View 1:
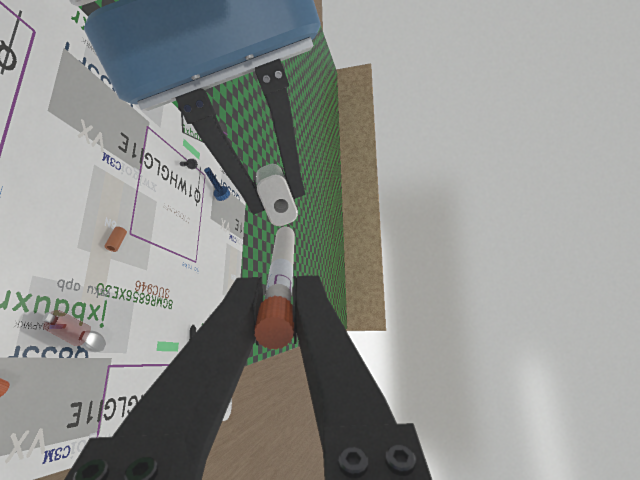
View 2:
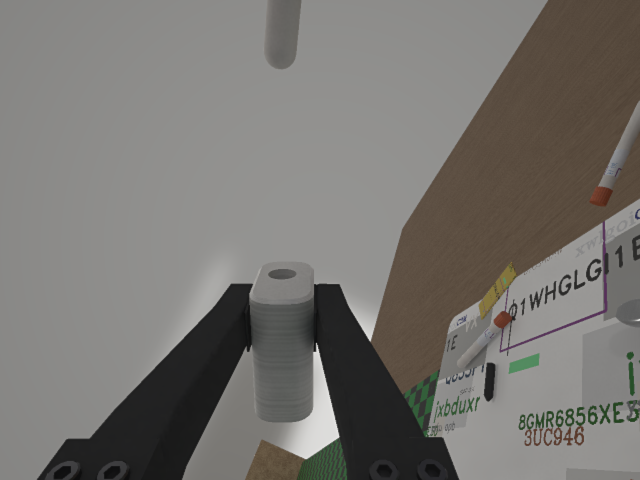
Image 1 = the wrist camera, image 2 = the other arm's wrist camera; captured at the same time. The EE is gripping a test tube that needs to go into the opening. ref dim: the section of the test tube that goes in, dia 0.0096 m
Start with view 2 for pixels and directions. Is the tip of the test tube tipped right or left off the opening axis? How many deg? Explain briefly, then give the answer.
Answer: Tip at x=278, y=69
10 mm back along its center line: x=281, y=31
If it were straight, that would be at x=277, y=31
The difference has a component of 3.8 px right
At about 3.47 px/mm, that's 3.8 / 3.47 = 1.1 mm
Its tail end leans asin(1.1 / 10) = 6° that way, so its tip points left
Answer: Left, 6 degrees
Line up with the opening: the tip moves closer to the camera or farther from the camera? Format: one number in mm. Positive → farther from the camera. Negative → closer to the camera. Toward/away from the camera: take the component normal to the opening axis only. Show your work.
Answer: View 2: tip at x=278, y=69, opening at x=282, y=273
View 1: tip at x=285, y=232, opening at x=281, y=206
Let g be the gap along the axis, d the offset away from view 2's camera, and s the offset to the right in view 2
s ≈ 0.1 mm
In view 2 it looks 60.8 mm out along the axis: 0.93 g + 0.37 d = 60.8
In view 1 it looks 14.2 mm out along the axis: 0.28 g + 0.94 d + 0.21 s = 14.2
Solving: g = 67.4 mm, d = -5.0 mm
Answer: 5.0
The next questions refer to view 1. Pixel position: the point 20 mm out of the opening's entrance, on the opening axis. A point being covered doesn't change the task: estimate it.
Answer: x=283, y=214
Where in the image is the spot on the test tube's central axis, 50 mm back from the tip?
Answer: x=280, y=274
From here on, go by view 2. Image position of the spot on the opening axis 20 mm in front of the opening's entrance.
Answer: x=281, y=220
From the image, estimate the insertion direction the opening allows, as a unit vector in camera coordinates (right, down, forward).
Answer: [-0.01, 0.96, 0.29]
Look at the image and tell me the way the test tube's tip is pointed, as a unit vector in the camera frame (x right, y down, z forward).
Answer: [-0.13, 0.94, 0.32]
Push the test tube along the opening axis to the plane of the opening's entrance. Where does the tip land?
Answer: x=282, y=279
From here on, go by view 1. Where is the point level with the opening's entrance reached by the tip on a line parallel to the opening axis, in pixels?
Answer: x=277, y=200
